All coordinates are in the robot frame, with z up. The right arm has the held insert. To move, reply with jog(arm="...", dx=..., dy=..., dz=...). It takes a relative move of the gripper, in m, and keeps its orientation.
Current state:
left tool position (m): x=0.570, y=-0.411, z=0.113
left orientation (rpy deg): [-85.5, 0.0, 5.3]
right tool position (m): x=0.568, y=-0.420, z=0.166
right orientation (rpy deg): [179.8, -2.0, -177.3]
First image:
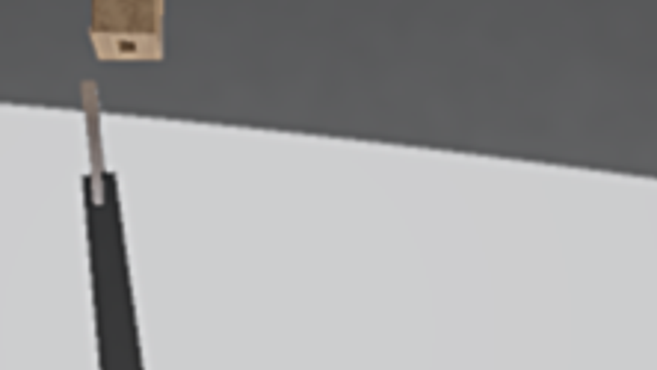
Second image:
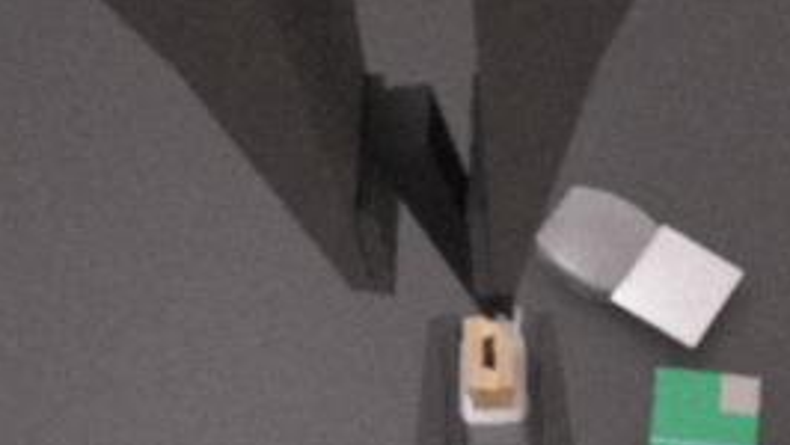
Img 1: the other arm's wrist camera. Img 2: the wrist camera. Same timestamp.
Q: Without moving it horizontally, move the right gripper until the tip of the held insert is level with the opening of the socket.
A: jog(arm="right", dx=0.000, dy=0.000, dz=-0.004)
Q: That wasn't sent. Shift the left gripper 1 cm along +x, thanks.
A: jog(arm="left", dx=0.010, dy=0.000, dz=0.000)
